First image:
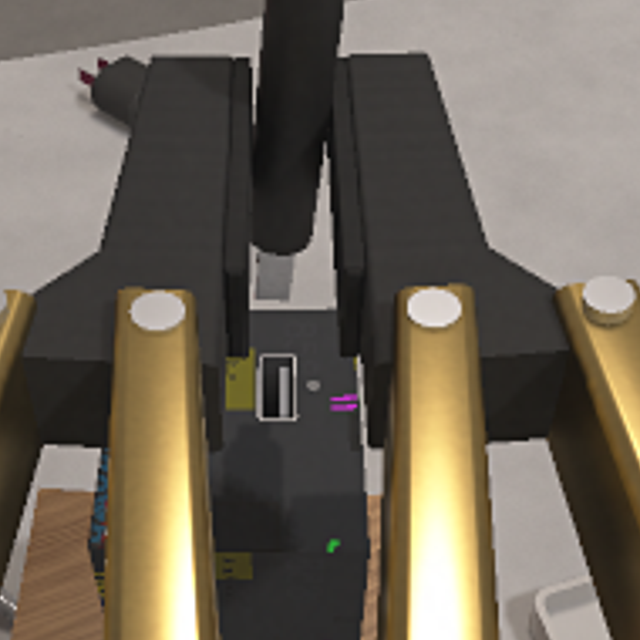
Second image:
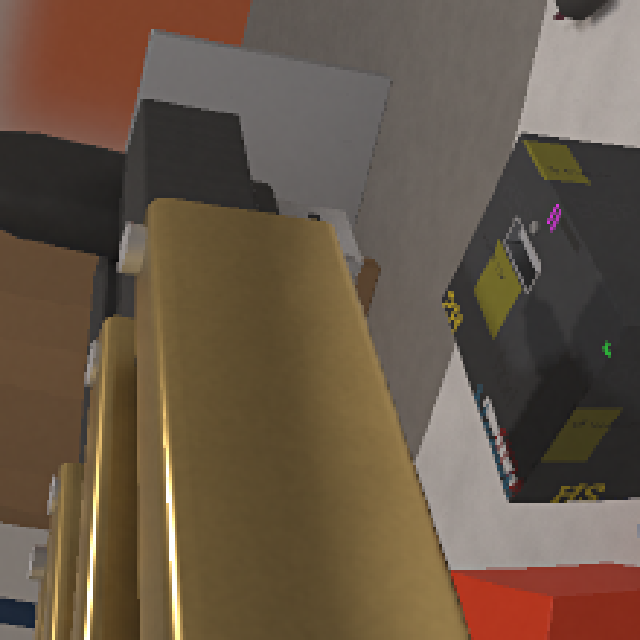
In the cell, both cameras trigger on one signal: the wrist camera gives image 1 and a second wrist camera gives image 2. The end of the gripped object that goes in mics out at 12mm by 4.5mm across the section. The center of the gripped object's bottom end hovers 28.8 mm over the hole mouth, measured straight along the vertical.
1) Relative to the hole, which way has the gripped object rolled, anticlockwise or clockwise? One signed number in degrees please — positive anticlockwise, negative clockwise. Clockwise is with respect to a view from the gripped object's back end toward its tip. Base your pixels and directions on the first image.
0.0
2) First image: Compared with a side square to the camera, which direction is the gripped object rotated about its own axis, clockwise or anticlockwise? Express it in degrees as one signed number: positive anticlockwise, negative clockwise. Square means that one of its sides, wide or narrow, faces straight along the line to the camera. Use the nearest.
+4.7
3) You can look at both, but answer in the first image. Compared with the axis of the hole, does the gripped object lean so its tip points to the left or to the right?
Left
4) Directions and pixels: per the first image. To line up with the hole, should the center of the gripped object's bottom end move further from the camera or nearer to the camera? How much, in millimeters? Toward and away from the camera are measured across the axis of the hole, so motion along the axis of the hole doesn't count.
Further, 3 mm
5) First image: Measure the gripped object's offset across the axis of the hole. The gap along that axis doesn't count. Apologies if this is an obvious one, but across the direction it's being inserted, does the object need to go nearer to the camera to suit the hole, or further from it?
further
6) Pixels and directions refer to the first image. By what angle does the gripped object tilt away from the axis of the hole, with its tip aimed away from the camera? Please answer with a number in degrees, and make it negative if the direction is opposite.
+3.7
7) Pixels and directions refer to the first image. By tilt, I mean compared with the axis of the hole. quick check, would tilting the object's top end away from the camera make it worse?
no
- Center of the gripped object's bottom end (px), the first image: (271, 267)
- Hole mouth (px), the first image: (277, 387)
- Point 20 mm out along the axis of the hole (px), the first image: (276, 298)
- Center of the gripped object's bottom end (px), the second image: (348, 248)
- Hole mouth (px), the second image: (522, 254)
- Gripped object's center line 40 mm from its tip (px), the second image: (73, 194)
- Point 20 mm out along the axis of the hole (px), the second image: (403, 241)
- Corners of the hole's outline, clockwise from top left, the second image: (517, 217), (541, 267), (528, 292), (505, 241)
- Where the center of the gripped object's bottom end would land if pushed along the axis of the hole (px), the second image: (525, 267)
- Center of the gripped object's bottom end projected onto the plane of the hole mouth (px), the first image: (273, 400)
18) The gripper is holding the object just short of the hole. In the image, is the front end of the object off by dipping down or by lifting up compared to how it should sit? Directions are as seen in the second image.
down
